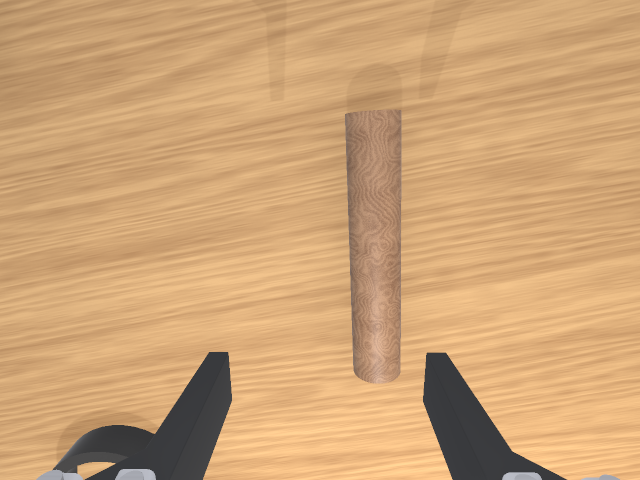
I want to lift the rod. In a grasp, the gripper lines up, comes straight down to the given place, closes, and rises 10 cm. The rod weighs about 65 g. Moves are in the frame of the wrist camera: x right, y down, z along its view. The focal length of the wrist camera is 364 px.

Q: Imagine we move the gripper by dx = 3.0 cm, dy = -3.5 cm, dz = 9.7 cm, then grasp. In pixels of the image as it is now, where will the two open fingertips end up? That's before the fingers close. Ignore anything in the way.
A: (322, 254) and (427, 254)

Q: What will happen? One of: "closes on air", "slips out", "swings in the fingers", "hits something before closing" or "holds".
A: holds

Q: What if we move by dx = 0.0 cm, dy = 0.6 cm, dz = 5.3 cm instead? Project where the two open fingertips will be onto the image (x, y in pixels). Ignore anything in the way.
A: (258, 346) and (390, 346)

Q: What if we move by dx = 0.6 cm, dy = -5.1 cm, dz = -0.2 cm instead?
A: (247, 215) and (445, 215)

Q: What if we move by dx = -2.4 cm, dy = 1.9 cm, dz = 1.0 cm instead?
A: (165, 422) and (344, 424)

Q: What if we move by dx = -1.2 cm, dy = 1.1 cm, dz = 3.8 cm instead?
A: (224, 368) and (370, 369)
